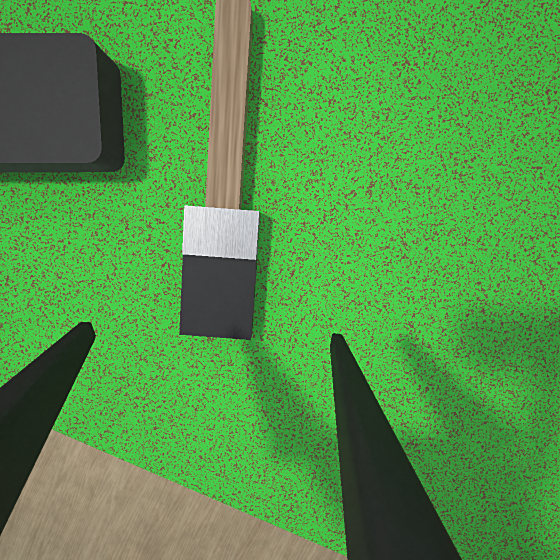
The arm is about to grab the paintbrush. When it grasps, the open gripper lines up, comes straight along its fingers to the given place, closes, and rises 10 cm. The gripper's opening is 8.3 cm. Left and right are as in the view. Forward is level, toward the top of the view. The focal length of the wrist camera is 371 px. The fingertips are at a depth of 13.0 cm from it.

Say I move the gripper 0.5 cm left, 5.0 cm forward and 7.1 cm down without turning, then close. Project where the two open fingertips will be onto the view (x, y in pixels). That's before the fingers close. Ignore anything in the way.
(146, 202) and (305, 210)

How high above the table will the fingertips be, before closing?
1.6 cm

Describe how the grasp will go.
The fingers miss it, and close on air.

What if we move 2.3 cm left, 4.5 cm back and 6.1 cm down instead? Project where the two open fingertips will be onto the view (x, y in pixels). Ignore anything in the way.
(113, 384) and (271, 391)

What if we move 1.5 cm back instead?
(96, 369) and (330, 380)
